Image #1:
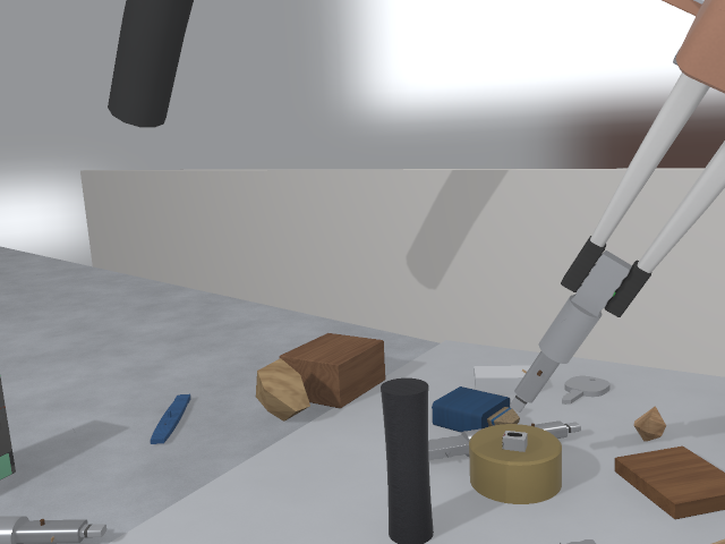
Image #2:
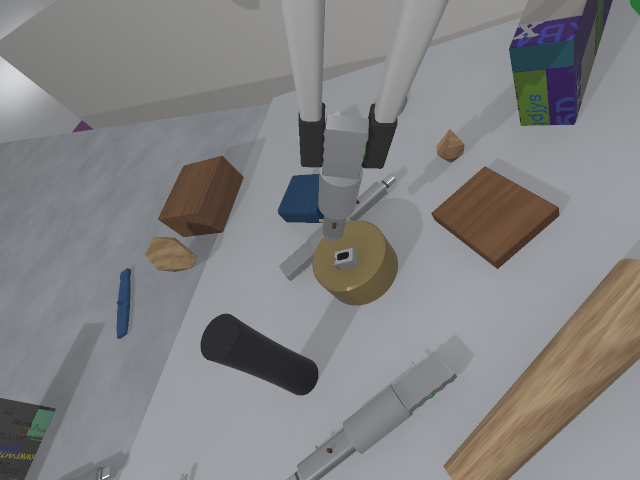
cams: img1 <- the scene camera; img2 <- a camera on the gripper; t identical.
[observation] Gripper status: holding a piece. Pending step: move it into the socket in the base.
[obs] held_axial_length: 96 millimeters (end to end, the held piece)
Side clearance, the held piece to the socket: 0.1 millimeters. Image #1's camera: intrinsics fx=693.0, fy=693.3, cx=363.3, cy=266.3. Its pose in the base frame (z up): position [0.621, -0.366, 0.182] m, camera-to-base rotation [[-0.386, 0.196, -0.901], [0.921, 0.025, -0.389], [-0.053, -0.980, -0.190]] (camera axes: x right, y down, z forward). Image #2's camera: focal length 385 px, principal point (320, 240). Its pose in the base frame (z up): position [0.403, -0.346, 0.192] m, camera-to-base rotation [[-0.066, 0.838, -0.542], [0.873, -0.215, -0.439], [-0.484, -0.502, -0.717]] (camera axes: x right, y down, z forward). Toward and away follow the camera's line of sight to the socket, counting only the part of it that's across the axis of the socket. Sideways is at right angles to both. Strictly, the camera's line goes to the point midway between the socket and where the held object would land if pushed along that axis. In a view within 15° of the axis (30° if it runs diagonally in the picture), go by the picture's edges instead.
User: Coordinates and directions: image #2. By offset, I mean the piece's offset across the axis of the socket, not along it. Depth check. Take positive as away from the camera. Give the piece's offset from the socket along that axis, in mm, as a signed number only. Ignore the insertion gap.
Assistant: +3.6
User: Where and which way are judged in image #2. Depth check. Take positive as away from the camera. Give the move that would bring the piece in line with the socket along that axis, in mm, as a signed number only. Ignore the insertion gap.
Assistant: -3.6
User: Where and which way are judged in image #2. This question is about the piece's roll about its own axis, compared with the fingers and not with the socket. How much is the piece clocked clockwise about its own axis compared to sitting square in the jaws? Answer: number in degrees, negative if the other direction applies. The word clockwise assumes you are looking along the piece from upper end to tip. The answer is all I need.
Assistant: 6
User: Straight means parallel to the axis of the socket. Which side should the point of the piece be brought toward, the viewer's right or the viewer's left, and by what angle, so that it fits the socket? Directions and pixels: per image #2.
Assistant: The viewer's right, 16°
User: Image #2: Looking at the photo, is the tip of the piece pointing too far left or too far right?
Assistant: It's pointing too far left.
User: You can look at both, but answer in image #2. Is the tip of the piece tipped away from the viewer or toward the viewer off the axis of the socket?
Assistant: Away
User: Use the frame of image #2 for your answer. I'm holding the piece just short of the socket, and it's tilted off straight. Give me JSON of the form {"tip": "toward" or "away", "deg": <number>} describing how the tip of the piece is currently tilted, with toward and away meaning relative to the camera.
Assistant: {"tip": "away", "deg": 29}
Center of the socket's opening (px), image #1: (514, 434)
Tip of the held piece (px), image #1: (515, 407)
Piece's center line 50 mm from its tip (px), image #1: (564, 336)
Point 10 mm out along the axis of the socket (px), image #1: (514, 415)
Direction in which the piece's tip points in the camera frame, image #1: [-0.34, 0.77, 0.54]
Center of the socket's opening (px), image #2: (342, 256)
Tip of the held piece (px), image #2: (332, 238)
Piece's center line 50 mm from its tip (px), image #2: (338, 194)
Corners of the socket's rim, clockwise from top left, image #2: (337, 254), (348, 251), (348, 257), (337, 260)
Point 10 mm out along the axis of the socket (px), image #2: (334, 247)
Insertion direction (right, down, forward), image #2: [0.48, 0.50, 0.72]
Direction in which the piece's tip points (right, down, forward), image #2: [-0.02, 0.35, 0.94]
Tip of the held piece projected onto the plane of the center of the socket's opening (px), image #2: (342, 249)
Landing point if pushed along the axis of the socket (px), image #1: (515, 431)
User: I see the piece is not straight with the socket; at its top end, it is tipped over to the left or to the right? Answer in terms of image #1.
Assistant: It is tipped to the right.
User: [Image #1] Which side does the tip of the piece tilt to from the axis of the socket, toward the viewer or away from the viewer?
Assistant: Away
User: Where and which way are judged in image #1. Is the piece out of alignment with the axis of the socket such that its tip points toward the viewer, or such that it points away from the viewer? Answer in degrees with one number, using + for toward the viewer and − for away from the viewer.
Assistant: -20
